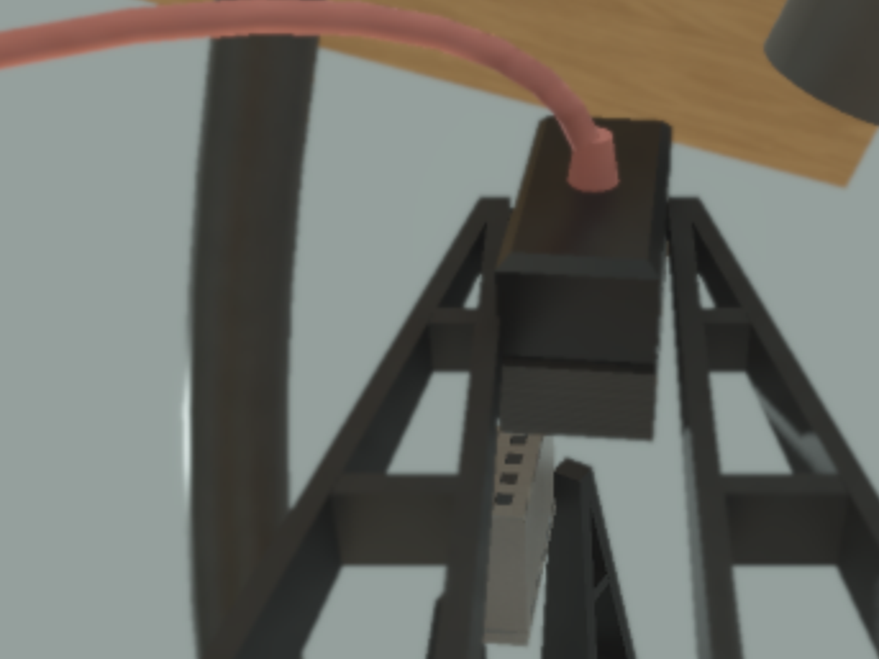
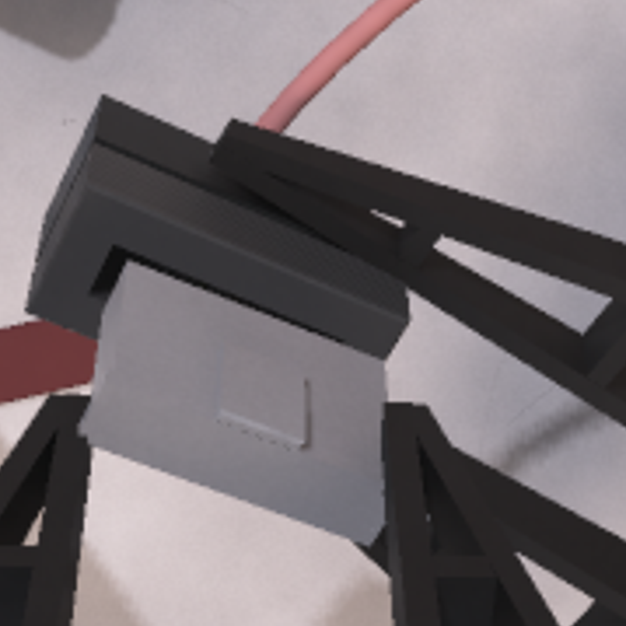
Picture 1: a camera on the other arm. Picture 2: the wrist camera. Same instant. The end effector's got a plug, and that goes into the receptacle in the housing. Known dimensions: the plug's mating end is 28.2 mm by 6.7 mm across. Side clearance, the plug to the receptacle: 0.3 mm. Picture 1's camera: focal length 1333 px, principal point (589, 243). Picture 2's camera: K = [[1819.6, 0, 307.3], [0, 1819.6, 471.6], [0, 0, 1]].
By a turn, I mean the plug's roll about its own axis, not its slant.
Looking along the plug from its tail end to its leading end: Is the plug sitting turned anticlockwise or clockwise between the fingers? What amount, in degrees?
clockwise, 23°

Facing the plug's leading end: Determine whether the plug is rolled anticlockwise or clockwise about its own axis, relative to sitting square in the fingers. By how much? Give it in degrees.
anticlockwise, 23°

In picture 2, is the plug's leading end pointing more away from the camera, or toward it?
away

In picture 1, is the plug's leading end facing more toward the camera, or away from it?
toward

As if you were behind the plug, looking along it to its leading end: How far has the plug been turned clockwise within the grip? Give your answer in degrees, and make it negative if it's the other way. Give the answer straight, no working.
23

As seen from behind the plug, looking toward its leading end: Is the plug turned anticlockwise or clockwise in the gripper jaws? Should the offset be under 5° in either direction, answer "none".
clockwise
